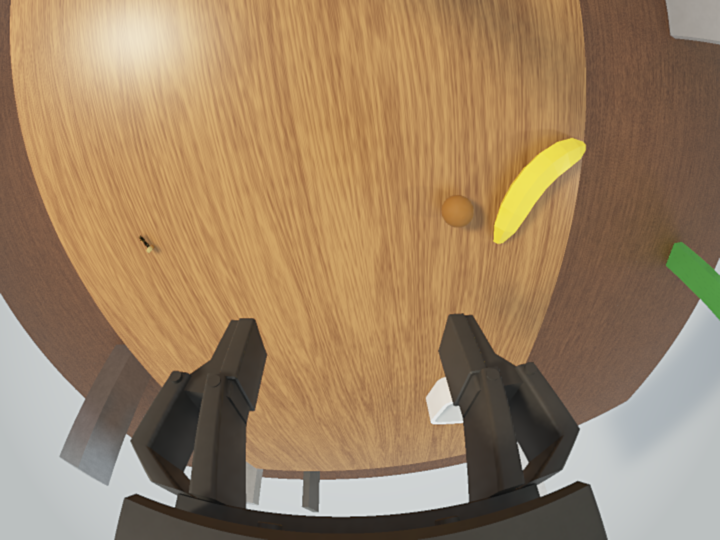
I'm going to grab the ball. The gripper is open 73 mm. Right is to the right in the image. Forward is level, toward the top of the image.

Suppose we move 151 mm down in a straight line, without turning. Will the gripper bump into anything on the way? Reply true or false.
false
